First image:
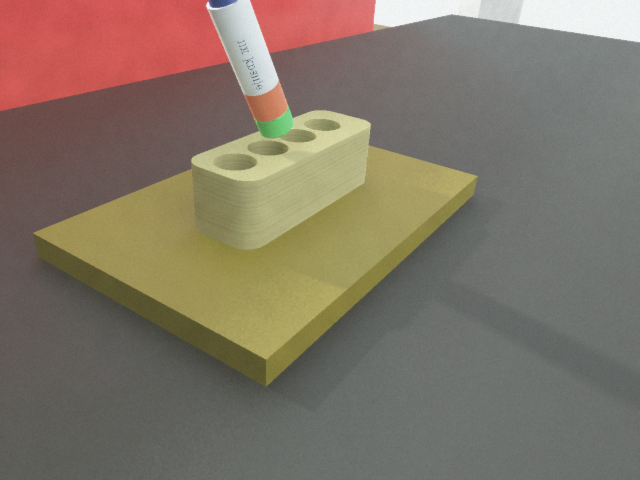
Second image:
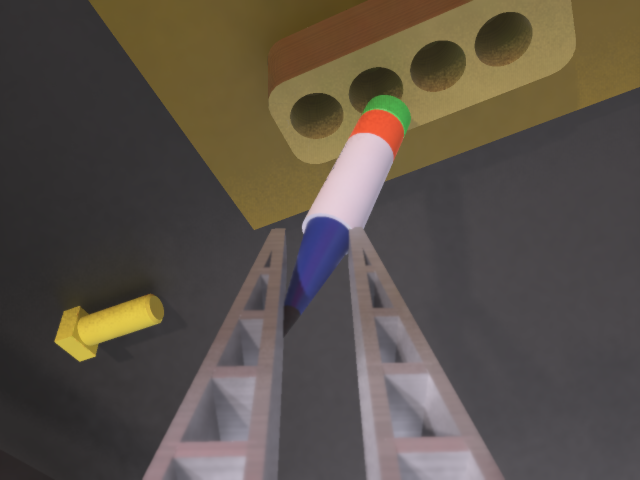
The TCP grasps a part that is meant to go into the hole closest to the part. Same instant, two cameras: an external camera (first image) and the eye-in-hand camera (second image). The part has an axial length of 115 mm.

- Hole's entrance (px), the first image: (268, 147)
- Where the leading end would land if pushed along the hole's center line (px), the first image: (277, 148)
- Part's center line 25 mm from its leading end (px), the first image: (261, 88)
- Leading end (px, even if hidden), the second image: (388, 114)

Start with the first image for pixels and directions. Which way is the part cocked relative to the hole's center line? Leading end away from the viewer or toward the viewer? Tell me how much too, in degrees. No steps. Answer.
15° away
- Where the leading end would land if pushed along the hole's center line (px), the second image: (384, 99)
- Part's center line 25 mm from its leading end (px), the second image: (370, 150)
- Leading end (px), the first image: (277, 128)
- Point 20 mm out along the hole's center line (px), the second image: (383, 118)

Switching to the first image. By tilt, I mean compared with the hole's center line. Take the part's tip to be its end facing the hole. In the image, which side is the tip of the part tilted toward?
Right

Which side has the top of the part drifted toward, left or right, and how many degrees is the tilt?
Left, 20°
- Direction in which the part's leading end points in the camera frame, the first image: [0.27, 0.67, 0.69]
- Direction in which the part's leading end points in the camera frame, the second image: [0.35, -0.68, 0.64]
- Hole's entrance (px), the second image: (375, 92)
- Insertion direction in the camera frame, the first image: [-0.06, 0.86, 0.50]
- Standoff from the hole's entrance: 12 mm

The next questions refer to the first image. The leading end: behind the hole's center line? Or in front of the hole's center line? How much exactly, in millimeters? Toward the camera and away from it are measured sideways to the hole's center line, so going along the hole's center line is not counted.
1 mm in front

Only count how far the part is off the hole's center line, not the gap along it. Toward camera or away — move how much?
1 mm away from the camera.
